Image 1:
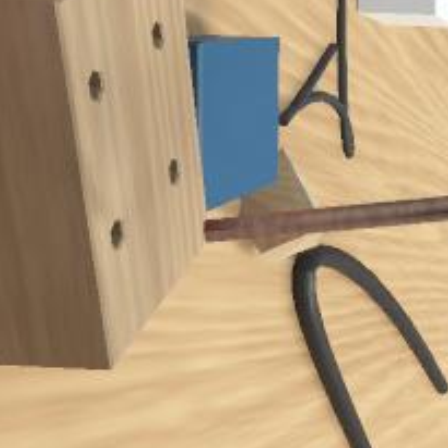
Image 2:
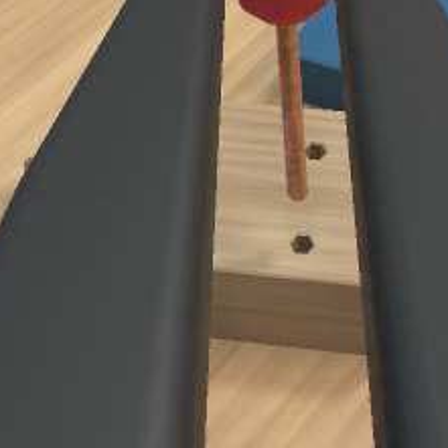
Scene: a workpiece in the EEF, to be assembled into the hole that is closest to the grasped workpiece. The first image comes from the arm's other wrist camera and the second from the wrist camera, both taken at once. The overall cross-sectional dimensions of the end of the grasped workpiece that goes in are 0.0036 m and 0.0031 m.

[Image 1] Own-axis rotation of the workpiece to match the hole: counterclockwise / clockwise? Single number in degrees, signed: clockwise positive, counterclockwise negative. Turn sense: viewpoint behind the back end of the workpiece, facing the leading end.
9
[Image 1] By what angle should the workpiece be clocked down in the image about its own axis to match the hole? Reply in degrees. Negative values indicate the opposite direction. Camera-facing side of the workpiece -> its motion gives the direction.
-9
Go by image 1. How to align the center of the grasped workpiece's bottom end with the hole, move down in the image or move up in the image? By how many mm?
Down, 1 mm
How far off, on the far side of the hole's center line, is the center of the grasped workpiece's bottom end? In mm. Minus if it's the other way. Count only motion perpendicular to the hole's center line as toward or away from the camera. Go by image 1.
0
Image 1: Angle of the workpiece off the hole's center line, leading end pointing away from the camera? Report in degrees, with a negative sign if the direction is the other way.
-8
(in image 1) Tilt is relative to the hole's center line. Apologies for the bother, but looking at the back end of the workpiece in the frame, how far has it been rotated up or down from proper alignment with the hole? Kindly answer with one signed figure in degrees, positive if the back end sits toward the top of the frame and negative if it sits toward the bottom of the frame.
+8°
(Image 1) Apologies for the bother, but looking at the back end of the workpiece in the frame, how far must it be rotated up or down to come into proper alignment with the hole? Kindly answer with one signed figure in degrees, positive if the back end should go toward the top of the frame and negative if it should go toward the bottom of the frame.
-8°
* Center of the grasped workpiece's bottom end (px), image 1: [205, 231]
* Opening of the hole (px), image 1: [118, 233]
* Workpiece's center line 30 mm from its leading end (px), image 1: [420, 210]
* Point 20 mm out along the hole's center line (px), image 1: [258, 240]
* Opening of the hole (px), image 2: [301, 243]
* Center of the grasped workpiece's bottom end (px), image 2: [297, 195]
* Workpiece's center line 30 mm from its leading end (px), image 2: [288, 52]
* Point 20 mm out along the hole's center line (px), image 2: [300, 170]
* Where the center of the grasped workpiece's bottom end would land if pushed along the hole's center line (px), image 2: [298, 239]
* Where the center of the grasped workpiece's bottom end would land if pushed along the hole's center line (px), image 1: [120, 227]
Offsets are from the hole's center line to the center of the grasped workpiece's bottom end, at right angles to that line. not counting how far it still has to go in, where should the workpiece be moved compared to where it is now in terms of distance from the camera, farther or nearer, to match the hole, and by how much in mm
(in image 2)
nearer, 1 mm
